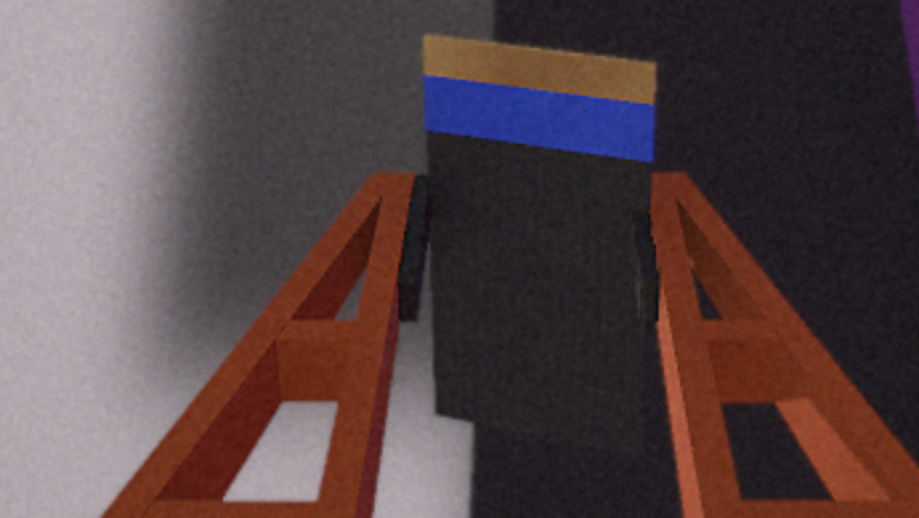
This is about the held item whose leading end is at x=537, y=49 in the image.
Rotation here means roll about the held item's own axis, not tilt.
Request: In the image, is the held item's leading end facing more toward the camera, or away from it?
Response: toward

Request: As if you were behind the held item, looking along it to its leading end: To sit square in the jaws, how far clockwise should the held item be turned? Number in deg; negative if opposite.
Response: +17.2
